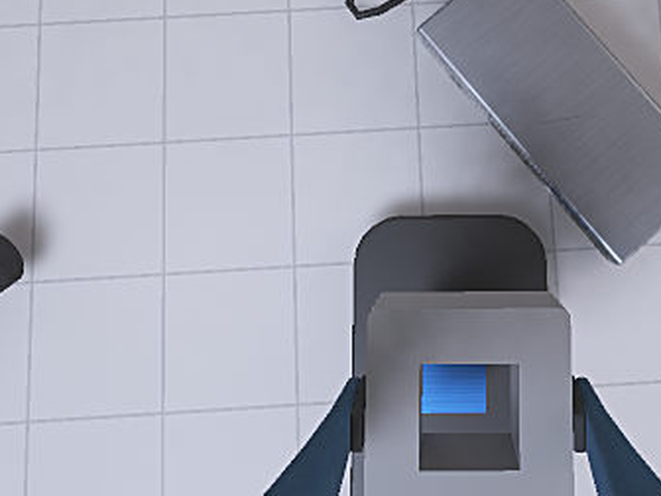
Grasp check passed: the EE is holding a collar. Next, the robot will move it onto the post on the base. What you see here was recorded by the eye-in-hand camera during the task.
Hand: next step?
Shift the collar 3.9 mm left and 2.3 mm down in the image. Then slide it straight on.
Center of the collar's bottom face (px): (466, 386)
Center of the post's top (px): (447, 372)
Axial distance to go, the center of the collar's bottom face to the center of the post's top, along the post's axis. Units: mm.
Can't tell exactly when looking along the axis: roughly 9 to 29 mm. A look from the side would settle it.
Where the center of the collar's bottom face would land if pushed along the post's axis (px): (465, 360)
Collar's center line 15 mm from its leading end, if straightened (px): (467, 408)
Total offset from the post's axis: 4.5 mm
